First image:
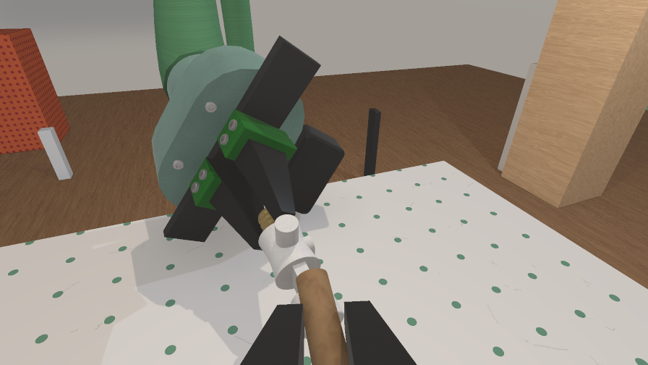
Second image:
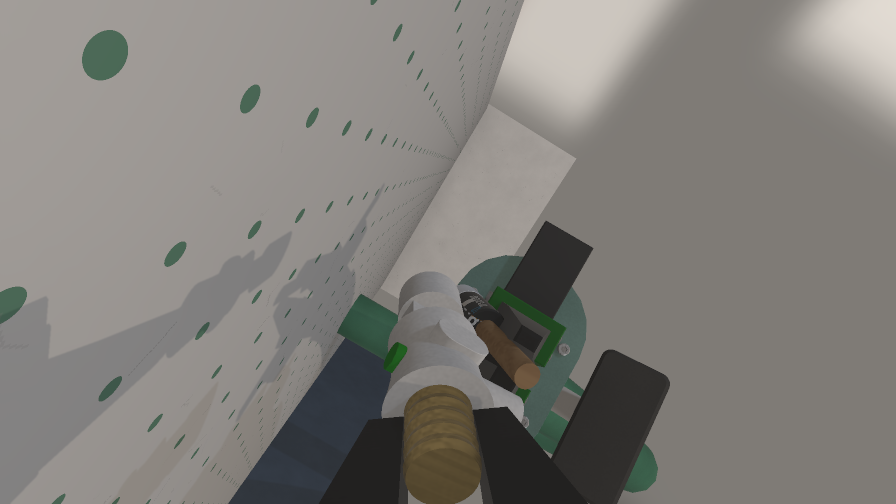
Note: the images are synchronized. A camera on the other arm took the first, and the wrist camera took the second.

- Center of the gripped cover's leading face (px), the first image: (324, 326)
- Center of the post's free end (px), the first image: (311, 277)
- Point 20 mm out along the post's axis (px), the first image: (297, 212)
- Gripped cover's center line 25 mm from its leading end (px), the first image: (294, 265)
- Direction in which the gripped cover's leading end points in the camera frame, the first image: [0.44, 0.61, -0.66]
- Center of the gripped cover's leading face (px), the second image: (429, 298)
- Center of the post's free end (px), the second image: (527, 376)
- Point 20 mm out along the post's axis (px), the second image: (563, 416)
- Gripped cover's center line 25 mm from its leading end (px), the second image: (434, 357)
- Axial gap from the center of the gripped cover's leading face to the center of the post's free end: 1.8 mm
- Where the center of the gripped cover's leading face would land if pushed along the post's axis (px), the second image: (427, 296)
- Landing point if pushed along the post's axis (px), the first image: (326, 331)
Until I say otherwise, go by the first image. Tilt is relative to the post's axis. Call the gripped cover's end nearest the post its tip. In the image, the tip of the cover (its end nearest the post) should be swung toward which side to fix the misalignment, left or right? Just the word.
left
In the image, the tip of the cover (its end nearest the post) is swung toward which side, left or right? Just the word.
right
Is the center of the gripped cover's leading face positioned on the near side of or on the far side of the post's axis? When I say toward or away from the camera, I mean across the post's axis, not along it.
Far side
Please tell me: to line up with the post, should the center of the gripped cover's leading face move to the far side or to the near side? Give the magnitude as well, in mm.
36.6 mm to the near side
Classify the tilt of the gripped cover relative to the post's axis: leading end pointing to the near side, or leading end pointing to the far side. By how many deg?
2° to the near side
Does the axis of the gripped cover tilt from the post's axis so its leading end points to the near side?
Yes
